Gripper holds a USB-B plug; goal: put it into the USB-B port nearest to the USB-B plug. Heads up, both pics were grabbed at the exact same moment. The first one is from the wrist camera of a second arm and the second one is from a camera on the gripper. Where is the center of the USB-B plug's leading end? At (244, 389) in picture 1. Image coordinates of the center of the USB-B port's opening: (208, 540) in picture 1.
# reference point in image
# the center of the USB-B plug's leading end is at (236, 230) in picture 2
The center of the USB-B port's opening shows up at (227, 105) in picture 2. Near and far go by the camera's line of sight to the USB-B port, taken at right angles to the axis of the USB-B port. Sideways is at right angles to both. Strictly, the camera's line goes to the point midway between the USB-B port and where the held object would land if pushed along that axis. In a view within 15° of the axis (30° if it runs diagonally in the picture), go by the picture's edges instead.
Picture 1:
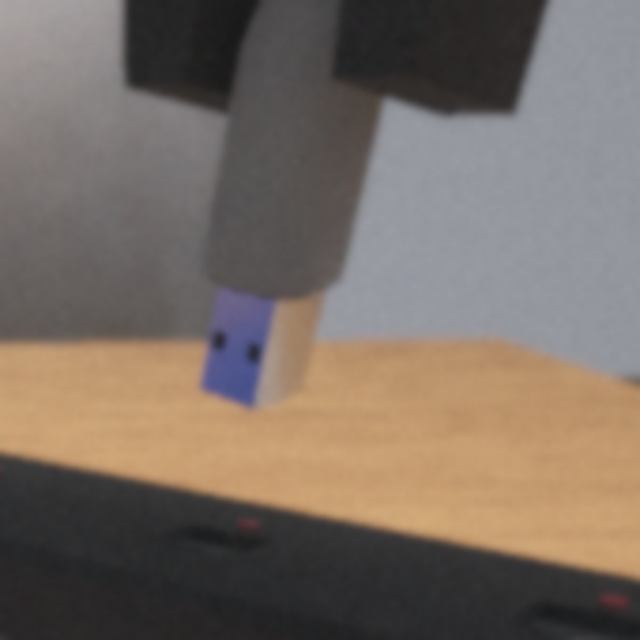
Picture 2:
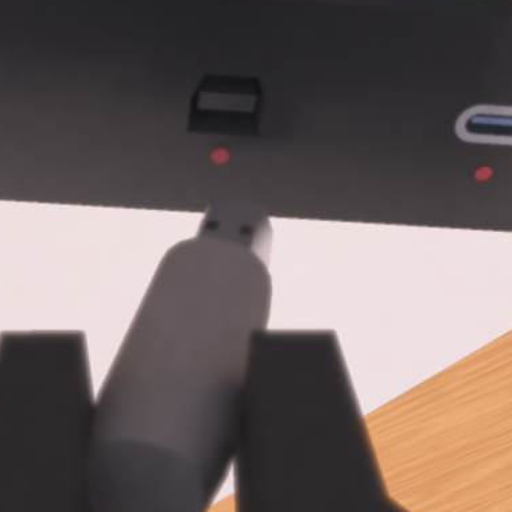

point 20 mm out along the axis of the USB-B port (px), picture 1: (217, 331)
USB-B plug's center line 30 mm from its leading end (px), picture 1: (310, 83)
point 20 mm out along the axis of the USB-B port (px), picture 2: (238, 219)
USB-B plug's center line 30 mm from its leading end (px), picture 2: (171, 414)
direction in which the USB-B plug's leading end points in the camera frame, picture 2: [0.23, -0.55, 0.80]
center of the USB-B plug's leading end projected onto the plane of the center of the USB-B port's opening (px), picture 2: (230, 156)
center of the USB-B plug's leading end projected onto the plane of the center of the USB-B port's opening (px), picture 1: (238, 524)

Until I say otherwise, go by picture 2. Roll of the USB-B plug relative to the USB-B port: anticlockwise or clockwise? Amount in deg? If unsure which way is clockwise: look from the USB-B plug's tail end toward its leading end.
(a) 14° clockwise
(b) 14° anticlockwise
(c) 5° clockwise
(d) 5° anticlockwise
d

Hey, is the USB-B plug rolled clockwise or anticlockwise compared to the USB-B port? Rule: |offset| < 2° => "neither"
anticlockwise

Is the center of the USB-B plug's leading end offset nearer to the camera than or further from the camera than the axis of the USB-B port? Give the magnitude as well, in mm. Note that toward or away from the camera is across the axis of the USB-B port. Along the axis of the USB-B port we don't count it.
further, 7.1 mm

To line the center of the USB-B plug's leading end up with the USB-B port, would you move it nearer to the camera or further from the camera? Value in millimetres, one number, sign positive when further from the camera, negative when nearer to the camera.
-7.1

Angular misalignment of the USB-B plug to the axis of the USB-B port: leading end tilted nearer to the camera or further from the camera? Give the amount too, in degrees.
further, 12°

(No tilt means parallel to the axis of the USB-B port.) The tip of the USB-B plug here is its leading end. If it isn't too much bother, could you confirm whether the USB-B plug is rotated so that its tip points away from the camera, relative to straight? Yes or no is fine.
Yes

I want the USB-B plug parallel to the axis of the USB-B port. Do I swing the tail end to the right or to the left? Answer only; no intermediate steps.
right

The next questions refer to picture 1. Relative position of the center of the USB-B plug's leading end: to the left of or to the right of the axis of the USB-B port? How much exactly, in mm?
right, 2.7 mm

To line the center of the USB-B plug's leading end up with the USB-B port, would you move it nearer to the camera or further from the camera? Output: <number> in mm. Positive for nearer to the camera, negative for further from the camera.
6.6

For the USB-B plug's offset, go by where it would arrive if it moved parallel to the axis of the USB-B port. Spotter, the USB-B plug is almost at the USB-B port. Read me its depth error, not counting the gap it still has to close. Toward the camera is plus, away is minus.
-6.6 mm
